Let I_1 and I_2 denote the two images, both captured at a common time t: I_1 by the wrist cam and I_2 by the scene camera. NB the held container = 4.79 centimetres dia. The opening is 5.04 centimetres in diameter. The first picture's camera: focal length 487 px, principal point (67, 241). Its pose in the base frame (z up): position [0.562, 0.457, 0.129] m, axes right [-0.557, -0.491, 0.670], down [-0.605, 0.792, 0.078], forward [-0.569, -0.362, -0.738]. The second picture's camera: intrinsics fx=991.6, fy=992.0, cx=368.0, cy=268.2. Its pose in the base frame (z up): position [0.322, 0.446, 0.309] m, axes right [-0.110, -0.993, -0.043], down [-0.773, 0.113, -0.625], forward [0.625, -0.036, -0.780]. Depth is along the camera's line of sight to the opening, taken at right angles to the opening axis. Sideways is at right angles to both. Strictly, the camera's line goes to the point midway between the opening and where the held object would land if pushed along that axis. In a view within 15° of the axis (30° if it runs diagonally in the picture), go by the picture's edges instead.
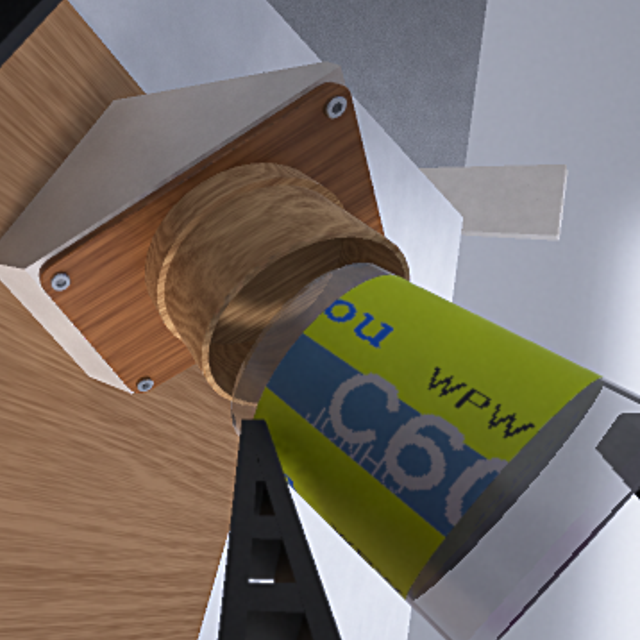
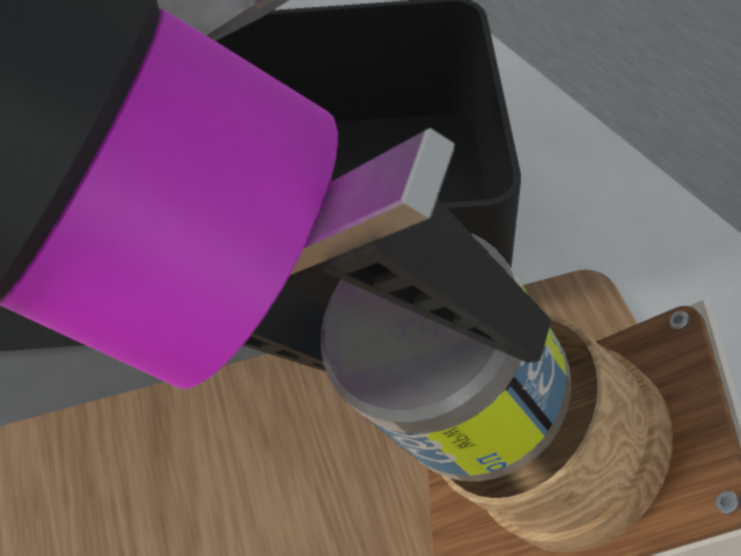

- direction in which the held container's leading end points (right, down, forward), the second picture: [0.41, 0.45, 0.79]
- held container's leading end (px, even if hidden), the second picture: (482, 393)
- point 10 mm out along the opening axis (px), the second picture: (489, 389)
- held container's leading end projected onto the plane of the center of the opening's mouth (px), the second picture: (496, 403)
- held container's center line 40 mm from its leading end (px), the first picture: (514, 502)
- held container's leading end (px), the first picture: (305, 352)
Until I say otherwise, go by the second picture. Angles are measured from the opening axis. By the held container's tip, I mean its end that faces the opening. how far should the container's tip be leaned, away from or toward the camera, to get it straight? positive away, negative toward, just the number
-15.5°
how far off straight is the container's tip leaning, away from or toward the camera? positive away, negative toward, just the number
+15.5°
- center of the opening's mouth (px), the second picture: (511, 404)
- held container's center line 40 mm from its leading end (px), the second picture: (426, 331)
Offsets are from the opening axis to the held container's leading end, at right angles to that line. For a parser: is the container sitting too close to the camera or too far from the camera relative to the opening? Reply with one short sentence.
It is too far from the camera.
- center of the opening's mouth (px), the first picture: (307, 328)
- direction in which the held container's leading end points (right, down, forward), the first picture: [-0.48, -0.44, 0.76]
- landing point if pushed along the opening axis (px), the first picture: (288, 333)
